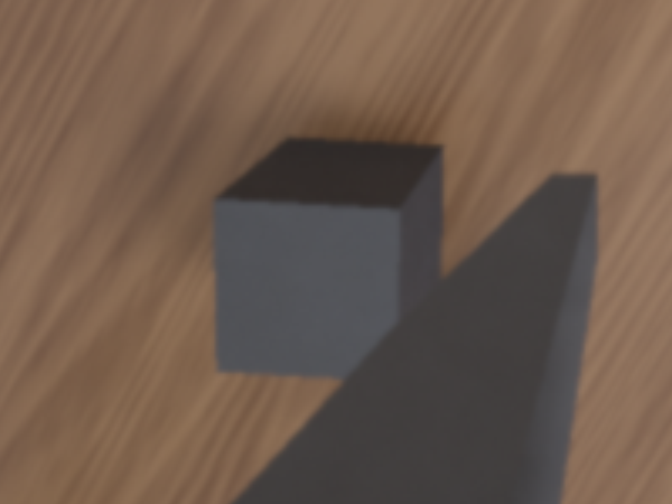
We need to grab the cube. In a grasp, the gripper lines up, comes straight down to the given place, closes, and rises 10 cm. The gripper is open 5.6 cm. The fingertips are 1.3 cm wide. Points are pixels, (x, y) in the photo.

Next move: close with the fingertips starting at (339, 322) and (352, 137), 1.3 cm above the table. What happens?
It's held firmly, and lifts cleanly.
